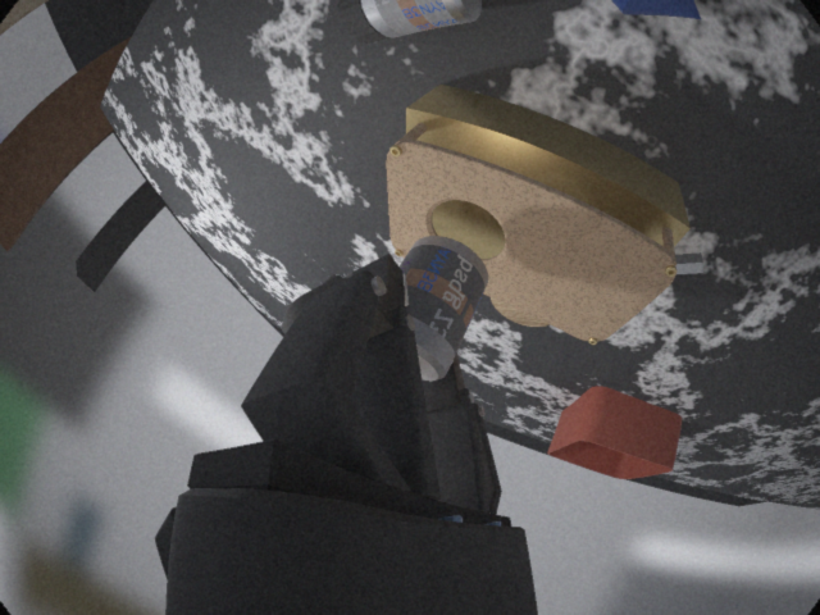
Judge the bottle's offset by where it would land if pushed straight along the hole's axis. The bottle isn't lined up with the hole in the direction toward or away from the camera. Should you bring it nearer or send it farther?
Nearer
